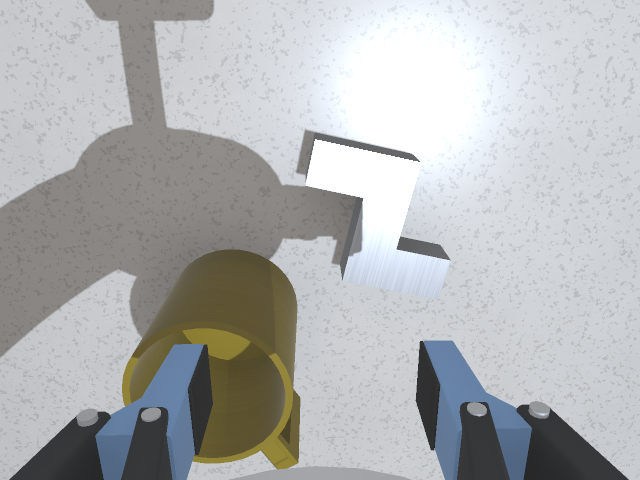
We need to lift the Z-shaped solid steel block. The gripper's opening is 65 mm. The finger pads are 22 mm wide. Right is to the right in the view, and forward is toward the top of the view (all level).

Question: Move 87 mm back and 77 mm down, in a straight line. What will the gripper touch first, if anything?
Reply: The mug

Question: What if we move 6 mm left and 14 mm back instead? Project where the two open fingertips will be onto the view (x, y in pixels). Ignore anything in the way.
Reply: [195, 410] and [396, 407]

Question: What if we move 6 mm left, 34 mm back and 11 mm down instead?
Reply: [206, 437] and [388, 434]

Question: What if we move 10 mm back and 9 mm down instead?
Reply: [217, 384] and [410, 381]

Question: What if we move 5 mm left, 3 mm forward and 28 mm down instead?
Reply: [210, 323] and [389, 321]

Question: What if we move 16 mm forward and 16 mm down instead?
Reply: [215, 304] and [411, 302]

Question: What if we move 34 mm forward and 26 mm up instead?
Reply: [179, 320] and [448, 316]

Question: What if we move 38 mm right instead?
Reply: [330, 373] and [536, 370]
